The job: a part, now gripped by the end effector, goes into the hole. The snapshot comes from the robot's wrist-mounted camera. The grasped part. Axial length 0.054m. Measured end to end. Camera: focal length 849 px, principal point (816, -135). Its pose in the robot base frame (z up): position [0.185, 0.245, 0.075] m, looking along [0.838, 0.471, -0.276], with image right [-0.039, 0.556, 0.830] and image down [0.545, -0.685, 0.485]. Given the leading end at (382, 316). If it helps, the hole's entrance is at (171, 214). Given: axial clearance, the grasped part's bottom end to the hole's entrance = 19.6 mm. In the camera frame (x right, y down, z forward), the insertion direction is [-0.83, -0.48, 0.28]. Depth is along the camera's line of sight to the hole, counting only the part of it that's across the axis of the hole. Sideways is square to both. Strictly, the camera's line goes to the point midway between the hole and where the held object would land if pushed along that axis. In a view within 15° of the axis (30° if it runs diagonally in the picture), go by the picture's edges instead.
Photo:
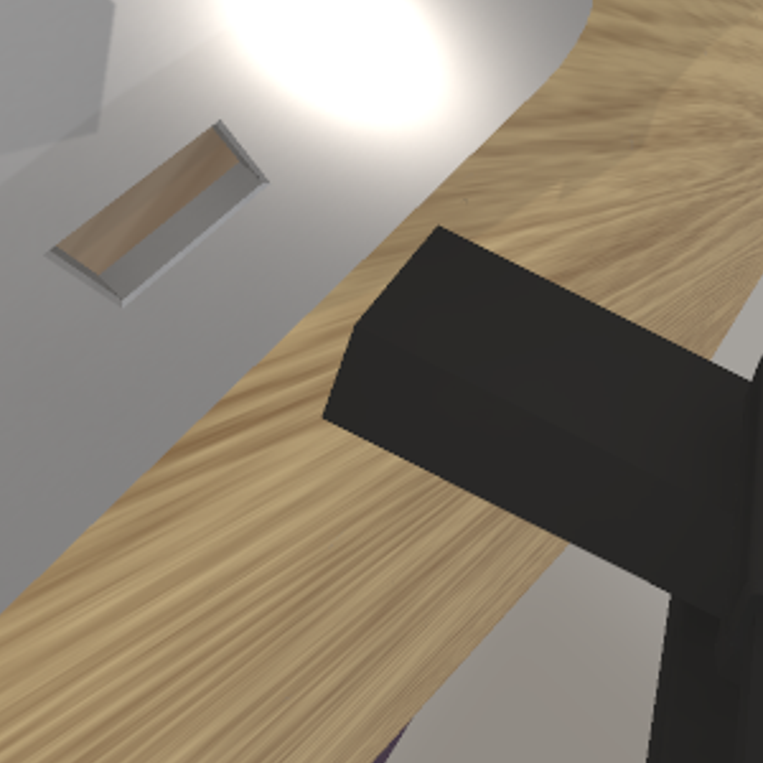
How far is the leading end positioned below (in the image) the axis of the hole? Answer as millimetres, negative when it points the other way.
-4.8
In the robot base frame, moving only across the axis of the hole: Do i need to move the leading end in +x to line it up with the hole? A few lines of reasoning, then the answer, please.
Move down in the image ≈ 4.8 mm, along [-0.18, -0.98, 0.00]
Move away from the camera ≈ -3.1 mm, along [0.98, -0.18, 0.00]
x: 4.8 × -0.18 + -3.1 × 0.98 = -3.9 mm
Final answer: No
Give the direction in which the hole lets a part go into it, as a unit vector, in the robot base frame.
[0.00, 0.00, -1.00]
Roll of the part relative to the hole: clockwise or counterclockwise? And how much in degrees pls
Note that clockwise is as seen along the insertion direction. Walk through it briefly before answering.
Across its leading end, its midline runs from (337, 372) to (421, 268)
Matched to the hole, that would run from (335, 387) to (424, 252)
So it's rolled about 30° clockwise
Final answer: Clockwise, 30°
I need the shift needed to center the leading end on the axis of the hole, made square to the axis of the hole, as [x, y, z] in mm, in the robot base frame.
[-3.9, -4.2, 0.0]
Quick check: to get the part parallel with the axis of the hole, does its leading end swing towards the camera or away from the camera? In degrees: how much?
Away, 9°
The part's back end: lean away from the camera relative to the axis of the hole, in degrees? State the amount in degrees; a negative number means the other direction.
9
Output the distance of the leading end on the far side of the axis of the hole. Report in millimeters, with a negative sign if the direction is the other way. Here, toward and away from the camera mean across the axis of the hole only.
3.1
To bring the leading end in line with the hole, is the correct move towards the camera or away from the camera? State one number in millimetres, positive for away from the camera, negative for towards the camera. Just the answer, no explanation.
-3.1
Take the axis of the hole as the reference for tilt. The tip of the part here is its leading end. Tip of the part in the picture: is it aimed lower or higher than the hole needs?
lower
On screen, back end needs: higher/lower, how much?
Lower, 13°
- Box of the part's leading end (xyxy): [321, 224, 437, 418]
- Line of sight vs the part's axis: 79°
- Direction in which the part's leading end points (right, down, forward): [-0.90, -0.44, 0.01]
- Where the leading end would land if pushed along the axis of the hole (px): (237, 183)
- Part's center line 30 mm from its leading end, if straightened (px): (650, 562)
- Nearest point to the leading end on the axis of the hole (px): (322, 360)
